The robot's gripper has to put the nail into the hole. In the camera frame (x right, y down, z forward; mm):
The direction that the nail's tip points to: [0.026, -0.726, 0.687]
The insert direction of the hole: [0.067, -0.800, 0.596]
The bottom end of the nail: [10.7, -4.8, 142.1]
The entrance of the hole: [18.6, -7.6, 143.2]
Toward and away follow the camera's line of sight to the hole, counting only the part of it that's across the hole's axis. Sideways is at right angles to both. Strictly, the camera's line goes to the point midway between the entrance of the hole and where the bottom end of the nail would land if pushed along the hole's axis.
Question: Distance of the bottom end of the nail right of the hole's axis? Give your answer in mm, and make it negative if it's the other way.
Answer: -7.8
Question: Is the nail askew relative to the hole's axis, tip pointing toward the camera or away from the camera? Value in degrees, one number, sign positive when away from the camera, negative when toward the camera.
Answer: 6.5
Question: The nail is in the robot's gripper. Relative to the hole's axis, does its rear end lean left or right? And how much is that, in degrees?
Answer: Right, 2.8 degrees
